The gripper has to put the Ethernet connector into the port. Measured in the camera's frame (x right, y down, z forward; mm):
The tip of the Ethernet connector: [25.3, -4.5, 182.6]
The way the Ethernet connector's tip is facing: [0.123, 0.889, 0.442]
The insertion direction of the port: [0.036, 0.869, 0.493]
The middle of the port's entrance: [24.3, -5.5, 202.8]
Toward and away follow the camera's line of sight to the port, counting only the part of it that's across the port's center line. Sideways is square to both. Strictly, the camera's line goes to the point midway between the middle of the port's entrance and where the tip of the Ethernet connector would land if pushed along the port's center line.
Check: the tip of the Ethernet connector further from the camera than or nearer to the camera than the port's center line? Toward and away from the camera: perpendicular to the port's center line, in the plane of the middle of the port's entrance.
Nearer
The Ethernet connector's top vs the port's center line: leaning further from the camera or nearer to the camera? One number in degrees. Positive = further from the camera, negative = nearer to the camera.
2
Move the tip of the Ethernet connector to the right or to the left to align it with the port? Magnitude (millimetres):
4 mm left
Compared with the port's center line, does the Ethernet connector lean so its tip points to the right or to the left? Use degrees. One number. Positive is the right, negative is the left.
5
